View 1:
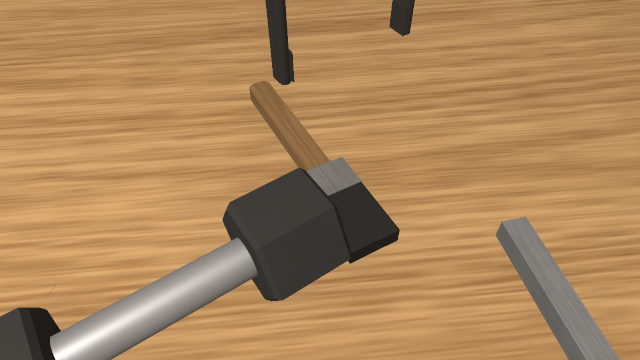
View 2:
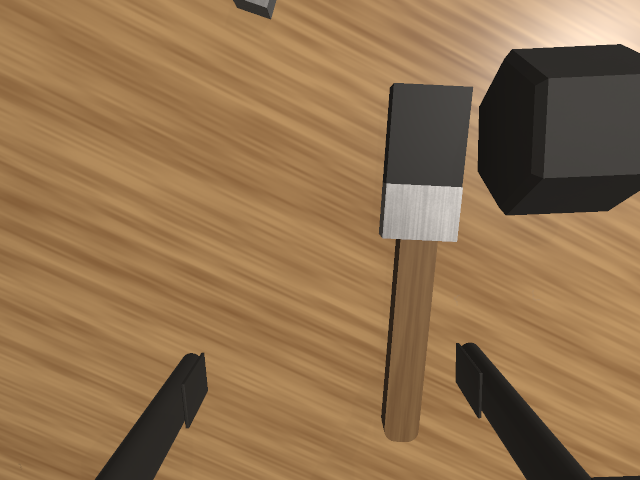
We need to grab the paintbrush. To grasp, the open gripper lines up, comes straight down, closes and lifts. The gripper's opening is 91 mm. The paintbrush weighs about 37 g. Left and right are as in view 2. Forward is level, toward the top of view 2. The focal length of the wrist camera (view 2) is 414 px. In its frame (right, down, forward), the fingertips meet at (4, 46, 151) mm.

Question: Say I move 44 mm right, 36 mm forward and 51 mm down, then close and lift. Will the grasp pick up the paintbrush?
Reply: No
